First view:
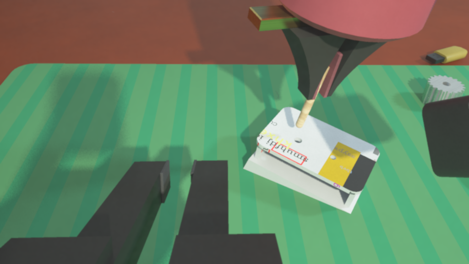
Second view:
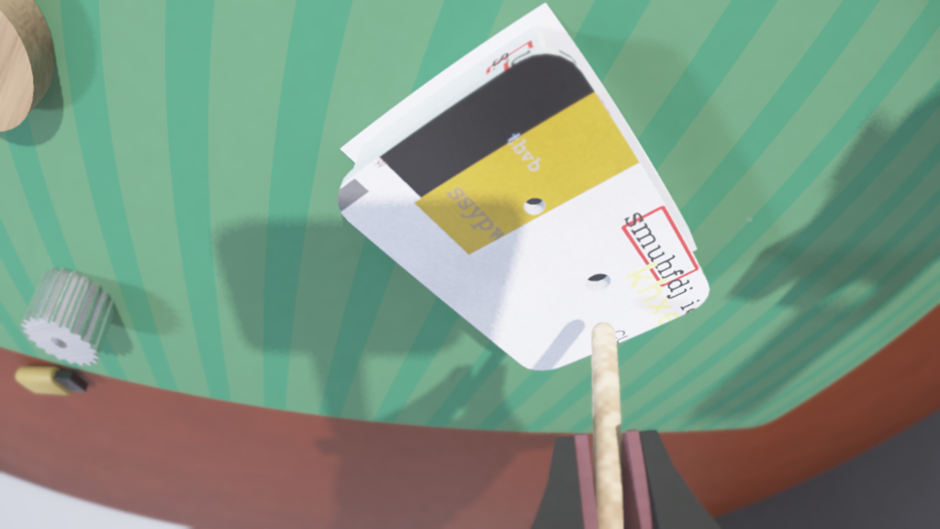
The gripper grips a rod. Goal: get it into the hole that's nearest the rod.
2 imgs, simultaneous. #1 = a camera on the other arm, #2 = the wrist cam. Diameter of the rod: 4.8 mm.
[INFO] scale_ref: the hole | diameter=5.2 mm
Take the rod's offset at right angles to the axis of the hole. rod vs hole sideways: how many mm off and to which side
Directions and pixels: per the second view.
0.8 mm, left
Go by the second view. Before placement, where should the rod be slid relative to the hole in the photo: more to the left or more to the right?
It should be slid more to the right.
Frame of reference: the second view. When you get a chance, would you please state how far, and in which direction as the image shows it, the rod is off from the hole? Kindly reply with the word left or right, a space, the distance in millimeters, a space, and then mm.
left 0.8 mm
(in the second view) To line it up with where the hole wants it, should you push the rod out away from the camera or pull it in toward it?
Pull in
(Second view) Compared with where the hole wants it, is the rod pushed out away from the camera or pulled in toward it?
Pushed out
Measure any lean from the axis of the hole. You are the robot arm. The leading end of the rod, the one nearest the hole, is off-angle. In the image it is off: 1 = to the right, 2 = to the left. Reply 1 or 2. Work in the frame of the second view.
1
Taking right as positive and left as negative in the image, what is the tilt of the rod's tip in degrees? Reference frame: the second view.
6°
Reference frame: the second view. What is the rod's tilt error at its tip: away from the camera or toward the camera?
The tip is off by 2° away from the camera.
